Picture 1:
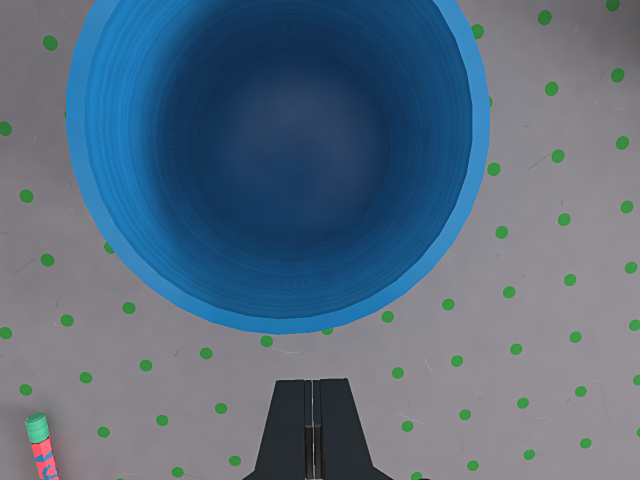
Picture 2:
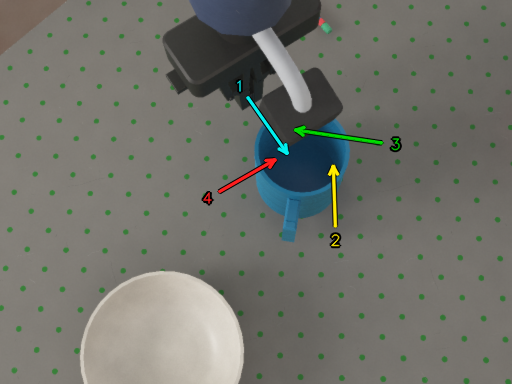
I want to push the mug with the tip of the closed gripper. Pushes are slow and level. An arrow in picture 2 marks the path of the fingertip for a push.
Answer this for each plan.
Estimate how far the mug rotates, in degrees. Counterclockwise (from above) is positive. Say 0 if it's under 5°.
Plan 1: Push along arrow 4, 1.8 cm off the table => -44
